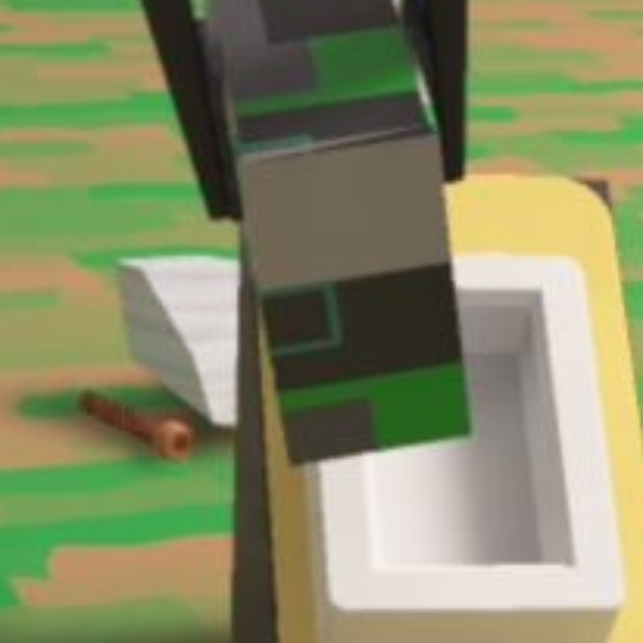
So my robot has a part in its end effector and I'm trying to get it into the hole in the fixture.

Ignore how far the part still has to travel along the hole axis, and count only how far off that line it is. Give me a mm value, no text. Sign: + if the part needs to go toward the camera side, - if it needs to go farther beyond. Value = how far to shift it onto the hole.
-5.5
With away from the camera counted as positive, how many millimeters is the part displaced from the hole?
-5.5 mm
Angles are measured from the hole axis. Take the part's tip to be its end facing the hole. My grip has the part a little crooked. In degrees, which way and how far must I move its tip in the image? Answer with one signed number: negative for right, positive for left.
14°
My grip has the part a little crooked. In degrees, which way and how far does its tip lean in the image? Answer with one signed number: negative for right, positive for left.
-14°
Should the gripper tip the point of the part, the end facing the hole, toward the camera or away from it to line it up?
Away from it
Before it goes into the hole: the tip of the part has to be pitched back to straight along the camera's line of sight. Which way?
Away from the lens
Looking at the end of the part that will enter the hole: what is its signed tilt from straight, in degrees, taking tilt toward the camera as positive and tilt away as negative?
13°
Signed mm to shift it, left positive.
-17.2 mm
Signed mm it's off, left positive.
17.2 mm
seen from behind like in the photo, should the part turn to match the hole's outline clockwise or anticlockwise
clockwise
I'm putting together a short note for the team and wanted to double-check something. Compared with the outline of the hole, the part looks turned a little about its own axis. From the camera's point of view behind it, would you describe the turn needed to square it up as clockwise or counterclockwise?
Clockwise
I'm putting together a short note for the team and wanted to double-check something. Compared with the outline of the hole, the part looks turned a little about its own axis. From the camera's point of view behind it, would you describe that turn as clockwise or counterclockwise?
Counterclockwise
